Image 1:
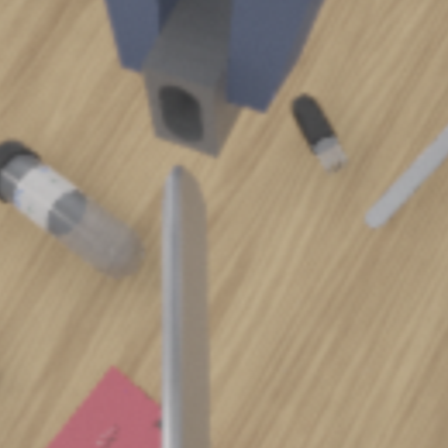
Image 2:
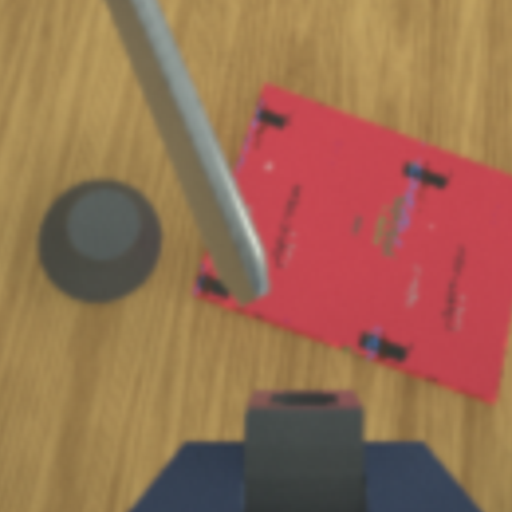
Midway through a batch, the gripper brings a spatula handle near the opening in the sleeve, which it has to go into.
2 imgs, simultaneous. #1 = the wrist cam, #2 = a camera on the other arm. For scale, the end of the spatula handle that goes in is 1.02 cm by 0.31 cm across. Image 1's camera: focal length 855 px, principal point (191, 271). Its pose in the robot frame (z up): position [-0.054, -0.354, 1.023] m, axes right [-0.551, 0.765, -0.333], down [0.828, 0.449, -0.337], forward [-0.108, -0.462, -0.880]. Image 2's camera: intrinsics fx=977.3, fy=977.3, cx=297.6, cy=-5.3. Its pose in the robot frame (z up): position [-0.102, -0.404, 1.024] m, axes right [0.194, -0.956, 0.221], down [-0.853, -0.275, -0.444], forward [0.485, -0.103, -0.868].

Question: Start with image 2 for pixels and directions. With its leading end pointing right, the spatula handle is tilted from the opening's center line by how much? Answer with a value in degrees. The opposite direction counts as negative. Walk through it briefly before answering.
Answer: Leading end at (255, 299)
30 mm back along its center line: (152, 54)
If it were straight, that would be at (258, 30)
The difference has a component of 106.0 px left
At about 8.59 px/mm, that's 106.0 / 8.59 = 12.3 mm
Its tail end leans asin(12.3 / 30) = 24° that way, so its leading end points right
Final answer: 24
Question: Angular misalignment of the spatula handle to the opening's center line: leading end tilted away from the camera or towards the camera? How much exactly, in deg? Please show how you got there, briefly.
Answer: If it were straight, the spatula handle would be seen about 90° from end-on
It's seen about 92° from end-on
Its tail end leans 92 - 90 = 2° away from the camera, so its leading end points towards the camera
Final answer: towards, 2°
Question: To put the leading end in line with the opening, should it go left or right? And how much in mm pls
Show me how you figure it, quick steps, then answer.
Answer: Leading end at (255, 299), opening at (304, 398)
Gap along the axis ≈ 9.9 mm
Pushed straight in, it lands at (254, 399)
Its miss has a component of 49.6 px left
Scale that way ≈ 9.52 px/mm
Offset = 49.6 / 9.52 = 5.2 mm
Final answer: right, 5.2 mm
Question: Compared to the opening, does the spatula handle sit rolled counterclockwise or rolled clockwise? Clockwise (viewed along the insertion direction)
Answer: counterclockwise
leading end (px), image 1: (185, 174)
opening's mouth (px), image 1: (181, 115)
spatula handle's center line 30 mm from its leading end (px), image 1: (186, 368)
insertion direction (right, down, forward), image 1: [0.41, -0.84, 0.36]
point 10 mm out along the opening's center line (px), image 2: (303, 299)
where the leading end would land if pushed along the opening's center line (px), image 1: (212, 122)
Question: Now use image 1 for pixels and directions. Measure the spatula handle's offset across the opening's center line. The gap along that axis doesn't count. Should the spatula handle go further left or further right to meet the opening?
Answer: left
